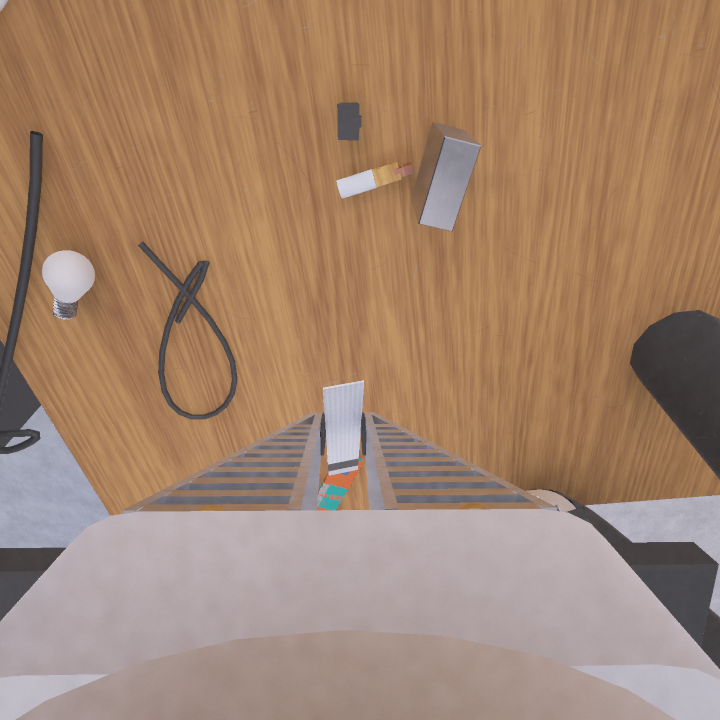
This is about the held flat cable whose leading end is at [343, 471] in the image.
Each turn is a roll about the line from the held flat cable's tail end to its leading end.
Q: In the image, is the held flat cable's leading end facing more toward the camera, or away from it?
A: away

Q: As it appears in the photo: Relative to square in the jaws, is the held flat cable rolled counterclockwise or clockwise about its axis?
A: counterclockwise

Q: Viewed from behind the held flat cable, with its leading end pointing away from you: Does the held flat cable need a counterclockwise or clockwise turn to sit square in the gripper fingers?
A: clockwise

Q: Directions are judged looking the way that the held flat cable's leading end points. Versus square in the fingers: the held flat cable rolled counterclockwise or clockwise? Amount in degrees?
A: 11.8 deg counterclockwise
